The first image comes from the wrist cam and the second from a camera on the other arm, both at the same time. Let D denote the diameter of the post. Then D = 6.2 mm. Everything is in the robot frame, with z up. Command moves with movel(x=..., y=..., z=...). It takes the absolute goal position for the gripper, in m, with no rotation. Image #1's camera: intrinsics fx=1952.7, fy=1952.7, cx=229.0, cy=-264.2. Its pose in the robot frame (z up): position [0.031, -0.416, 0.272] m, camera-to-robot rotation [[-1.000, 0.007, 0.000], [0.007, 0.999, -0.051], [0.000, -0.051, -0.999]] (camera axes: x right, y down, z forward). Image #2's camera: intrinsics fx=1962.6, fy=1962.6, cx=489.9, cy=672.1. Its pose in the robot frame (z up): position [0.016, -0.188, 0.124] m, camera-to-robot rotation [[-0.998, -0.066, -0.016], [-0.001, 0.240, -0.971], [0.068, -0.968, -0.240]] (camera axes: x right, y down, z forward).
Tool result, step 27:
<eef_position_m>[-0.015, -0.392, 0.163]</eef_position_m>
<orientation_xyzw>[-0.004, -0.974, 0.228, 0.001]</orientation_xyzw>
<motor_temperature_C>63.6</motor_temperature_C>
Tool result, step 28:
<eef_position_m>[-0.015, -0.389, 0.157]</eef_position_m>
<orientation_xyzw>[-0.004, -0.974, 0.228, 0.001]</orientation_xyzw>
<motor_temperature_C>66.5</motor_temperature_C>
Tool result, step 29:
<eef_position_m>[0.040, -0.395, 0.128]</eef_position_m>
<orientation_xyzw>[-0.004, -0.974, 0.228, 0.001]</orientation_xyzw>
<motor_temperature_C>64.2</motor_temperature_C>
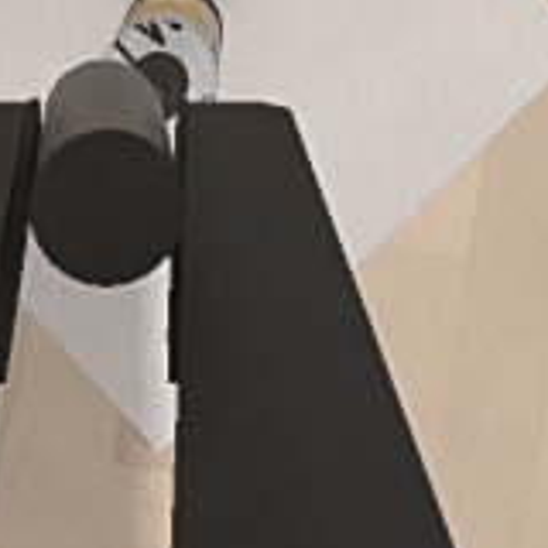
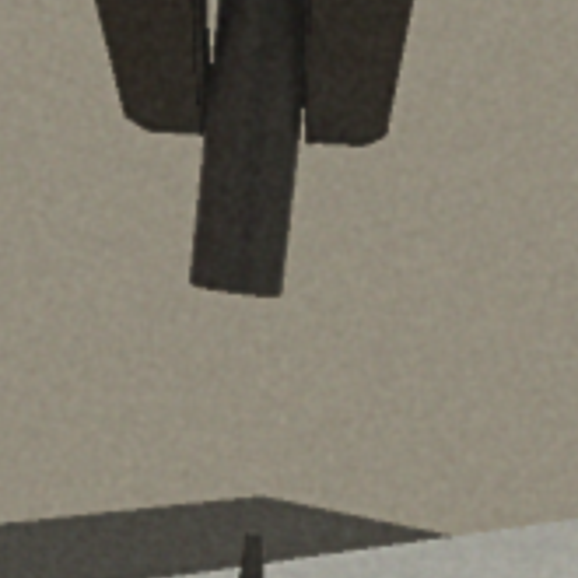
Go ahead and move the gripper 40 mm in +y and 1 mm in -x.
movel(x=0.039, y=-0.355, z=0.128)
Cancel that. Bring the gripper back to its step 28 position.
movel(x=-0.015, y=-0.389, z=0.157)
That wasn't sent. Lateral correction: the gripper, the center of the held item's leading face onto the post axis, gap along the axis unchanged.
movel(x=0.037, y=-0.393, z=0.128)
